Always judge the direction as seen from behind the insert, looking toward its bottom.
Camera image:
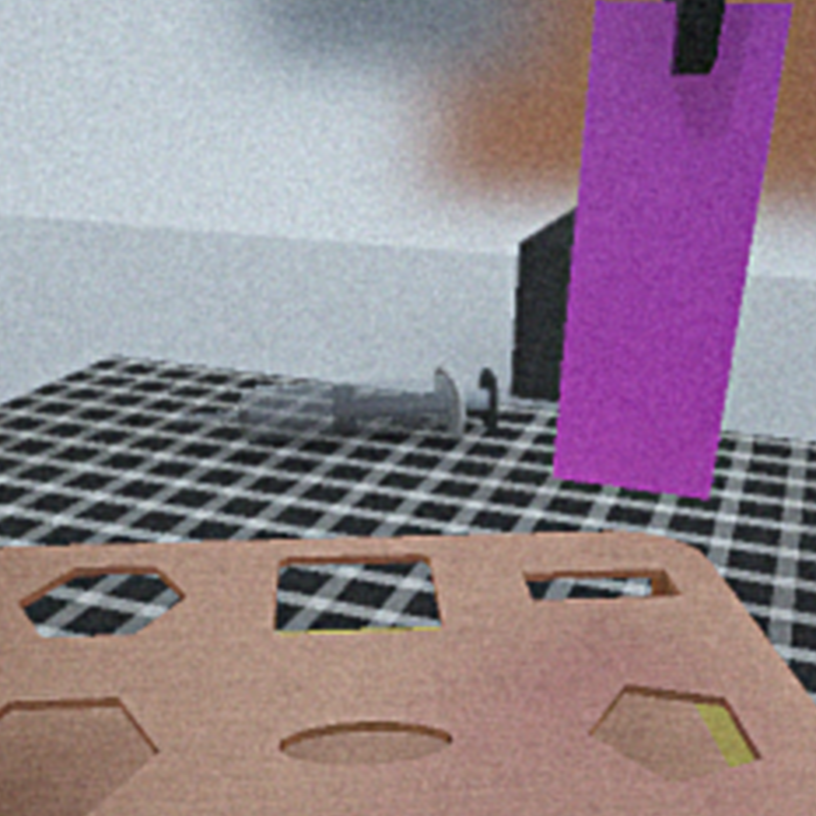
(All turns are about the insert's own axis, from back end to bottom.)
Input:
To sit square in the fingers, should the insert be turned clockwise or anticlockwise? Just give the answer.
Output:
anticlockwise
